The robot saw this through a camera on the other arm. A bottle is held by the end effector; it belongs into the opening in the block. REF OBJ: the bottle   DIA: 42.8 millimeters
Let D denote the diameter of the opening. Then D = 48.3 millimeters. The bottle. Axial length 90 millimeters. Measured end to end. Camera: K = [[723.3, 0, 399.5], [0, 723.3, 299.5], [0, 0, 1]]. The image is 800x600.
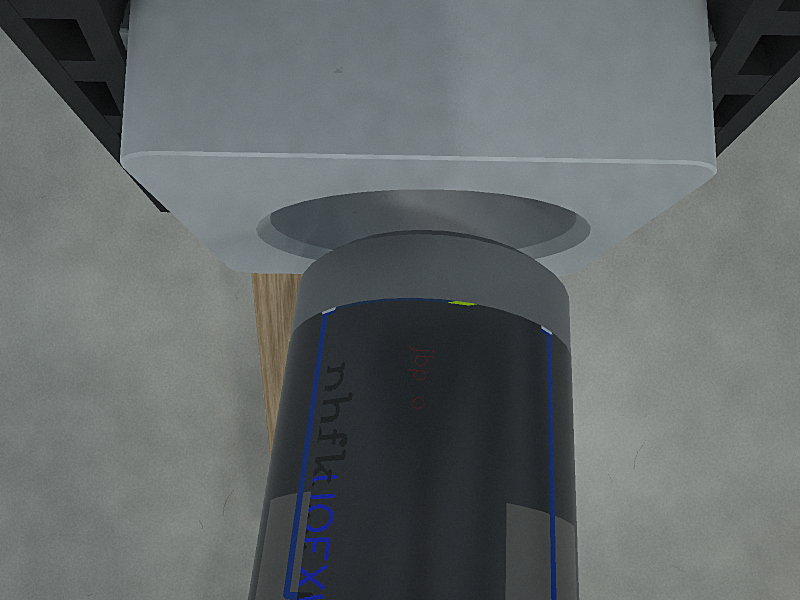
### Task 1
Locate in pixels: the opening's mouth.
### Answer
[422, 238]
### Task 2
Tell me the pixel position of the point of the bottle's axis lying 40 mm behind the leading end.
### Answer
[416, 555]
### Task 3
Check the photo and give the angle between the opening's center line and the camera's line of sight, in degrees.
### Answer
77 deg
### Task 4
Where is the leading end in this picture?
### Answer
[433, 295]
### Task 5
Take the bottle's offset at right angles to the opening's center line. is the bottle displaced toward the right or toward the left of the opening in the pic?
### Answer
toward the right
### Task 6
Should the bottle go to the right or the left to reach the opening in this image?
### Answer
The left
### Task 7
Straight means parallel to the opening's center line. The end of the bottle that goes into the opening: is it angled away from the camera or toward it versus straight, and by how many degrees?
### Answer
Away from the camera, 19°
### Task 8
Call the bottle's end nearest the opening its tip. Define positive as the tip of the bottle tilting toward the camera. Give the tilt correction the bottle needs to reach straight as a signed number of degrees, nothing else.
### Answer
19
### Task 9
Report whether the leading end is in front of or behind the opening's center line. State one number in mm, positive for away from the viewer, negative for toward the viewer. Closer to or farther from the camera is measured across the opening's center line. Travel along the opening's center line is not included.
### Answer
2.0
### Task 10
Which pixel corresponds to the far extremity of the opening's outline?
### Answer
[423, 267]
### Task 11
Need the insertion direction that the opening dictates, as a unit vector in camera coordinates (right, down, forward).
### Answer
[0.01, -0.99, 0.15]
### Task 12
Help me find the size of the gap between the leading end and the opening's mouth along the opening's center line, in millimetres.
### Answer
9.0 mm
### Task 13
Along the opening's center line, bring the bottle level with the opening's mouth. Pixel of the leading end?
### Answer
[433, 241]
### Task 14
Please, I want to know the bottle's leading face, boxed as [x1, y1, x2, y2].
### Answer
[313, 230, 555, 344]
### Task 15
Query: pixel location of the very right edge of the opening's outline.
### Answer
[573, 238]
